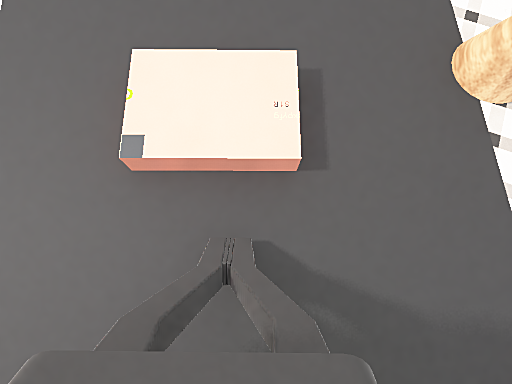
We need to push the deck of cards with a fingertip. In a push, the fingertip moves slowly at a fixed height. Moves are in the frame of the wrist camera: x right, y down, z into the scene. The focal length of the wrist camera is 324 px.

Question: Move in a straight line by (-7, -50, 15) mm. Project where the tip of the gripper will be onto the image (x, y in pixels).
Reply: (218, 144)

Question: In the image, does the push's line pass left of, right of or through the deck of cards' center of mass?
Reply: Through it

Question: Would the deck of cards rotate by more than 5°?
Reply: No.
